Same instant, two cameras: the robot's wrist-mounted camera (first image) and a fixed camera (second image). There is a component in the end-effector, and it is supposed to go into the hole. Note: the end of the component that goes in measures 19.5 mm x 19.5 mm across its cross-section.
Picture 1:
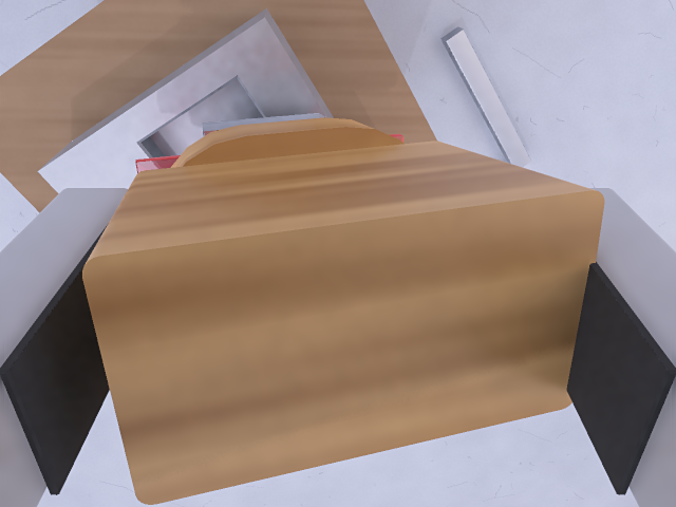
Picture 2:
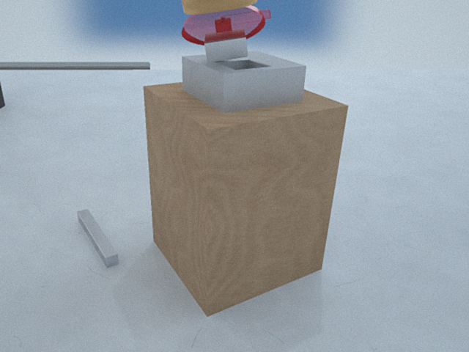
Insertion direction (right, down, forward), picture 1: [-0.09, -0.47, 0.88]
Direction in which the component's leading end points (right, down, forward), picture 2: [0.14, 0.84, 0.53]
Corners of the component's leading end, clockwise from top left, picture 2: (209, 51), (245, 46), (247, 56), (208, 62)
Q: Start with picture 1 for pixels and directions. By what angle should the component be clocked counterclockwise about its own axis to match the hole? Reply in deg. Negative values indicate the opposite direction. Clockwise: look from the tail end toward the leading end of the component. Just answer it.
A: 29
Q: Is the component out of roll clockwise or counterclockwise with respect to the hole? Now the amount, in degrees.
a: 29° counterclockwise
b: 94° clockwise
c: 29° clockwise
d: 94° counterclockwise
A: c
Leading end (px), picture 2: (227, 54)
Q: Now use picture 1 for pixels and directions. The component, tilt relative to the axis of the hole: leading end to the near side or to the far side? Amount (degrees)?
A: Far side, 8°
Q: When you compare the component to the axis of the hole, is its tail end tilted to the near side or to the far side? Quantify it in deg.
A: Near side, 8°
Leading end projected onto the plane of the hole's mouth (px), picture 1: (266, 165)
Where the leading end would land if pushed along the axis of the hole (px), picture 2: (227, 62)
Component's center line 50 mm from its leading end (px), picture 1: (344, 299)
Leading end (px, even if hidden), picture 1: (265, 173)
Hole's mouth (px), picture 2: (242, 63)
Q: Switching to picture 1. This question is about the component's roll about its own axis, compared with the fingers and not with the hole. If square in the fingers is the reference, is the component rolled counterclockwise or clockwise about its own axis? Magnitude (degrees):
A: Counterclockwise, 3°
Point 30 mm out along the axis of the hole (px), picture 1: (204, 233)
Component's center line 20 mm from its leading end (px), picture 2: (221, 11)
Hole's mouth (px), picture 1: (223, 160)
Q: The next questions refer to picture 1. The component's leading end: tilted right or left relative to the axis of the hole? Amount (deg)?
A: Left, 8°
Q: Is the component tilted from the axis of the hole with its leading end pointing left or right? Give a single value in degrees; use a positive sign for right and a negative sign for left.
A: -8
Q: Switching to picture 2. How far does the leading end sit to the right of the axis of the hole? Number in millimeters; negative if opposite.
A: -7.5
